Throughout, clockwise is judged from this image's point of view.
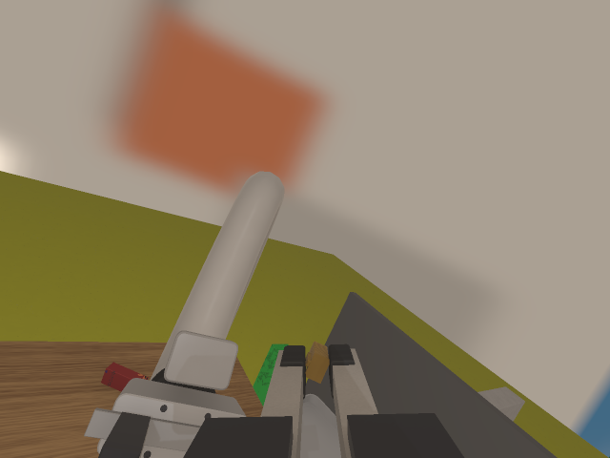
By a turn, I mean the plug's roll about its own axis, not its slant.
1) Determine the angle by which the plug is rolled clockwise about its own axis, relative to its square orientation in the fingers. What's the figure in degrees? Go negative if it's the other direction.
26

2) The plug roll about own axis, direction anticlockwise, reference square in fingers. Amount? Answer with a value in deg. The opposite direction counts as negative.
-26
